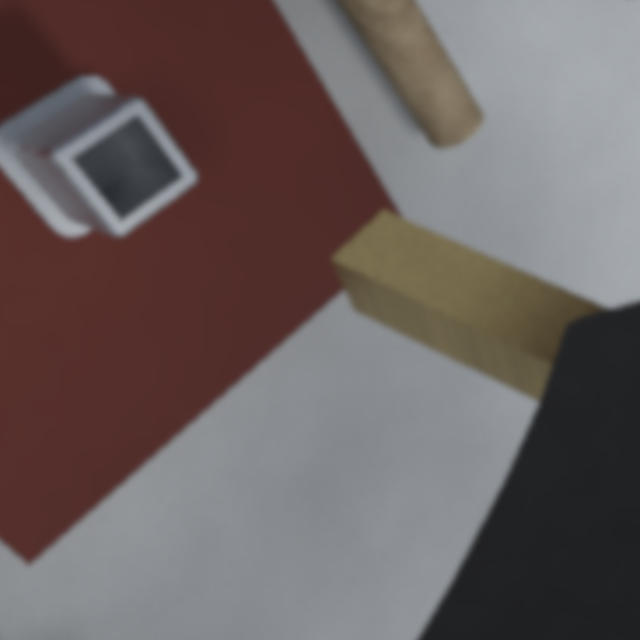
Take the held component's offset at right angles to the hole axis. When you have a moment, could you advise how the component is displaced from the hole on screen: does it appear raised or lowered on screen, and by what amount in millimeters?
Lowered, 4 mm
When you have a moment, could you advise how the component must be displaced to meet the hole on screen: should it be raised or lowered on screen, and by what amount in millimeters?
Raised, 4 mm
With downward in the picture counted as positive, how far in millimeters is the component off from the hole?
+4 mm
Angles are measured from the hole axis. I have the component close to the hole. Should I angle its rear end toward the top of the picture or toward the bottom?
Top
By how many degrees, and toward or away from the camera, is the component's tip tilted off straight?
16 degrees, toward the camera.
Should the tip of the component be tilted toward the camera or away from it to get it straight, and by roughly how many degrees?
Away from the camera, 16°
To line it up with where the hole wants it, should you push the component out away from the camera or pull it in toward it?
Pull in
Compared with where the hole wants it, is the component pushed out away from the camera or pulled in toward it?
Pushed out
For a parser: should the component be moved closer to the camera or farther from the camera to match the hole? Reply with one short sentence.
It should be moved closer to the camera.
